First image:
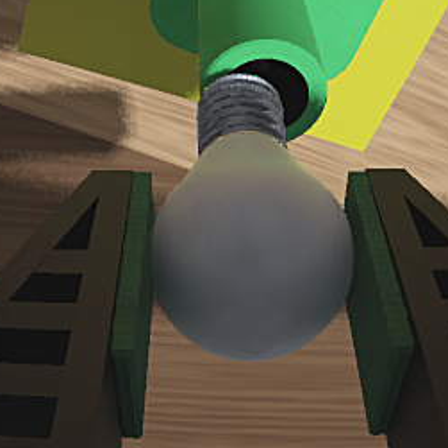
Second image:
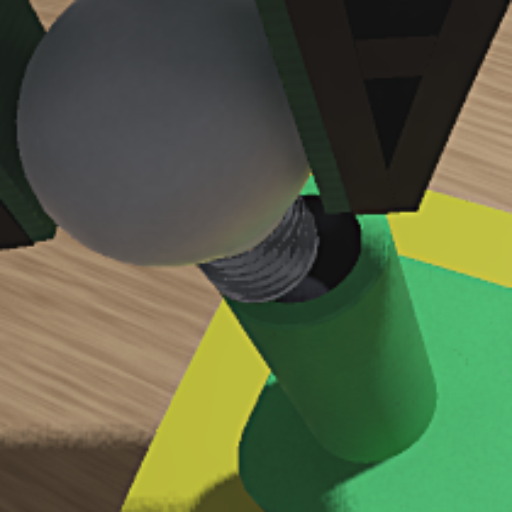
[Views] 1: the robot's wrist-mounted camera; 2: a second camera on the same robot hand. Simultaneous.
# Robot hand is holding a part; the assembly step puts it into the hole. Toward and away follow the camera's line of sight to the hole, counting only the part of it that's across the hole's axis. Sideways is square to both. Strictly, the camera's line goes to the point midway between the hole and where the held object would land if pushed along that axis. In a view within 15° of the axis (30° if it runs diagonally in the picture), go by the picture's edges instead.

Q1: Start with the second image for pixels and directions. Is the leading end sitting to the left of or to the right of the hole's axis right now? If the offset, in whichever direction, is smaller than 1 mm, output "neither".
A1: left
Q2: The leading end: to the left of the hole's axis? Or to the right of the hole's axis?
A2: left
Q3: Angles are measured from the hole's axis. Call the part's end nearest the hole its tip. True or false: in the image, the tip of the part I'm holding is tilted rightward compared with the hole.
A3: True
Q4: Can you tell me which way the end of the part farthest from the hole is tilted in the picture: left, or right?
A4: Left
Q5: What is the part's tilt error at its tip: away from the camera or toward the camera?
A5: The tip is off by 6.2° away from the camera.
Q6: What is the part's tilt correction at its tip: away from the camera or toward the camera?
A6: The tip needs 6.2° toward the camera.
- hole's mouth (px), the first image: (264,97)
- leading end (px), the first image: (239,104)
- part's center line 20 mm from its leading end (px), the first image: (248,215)
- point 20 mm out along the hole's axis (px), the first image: (276,192)
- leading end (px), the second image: (262,250)
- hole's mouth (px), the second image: (299,247)
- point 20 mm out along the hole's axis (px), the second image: (244,124)
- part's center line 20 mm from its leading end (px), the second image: (197,153)
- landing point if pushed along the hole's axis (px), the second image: (264,254)
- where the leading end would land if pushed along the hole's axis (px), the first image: (238,101)
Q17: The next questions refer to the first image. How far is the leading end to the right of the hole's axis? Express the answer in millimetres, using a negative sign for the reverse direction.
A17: -3.6
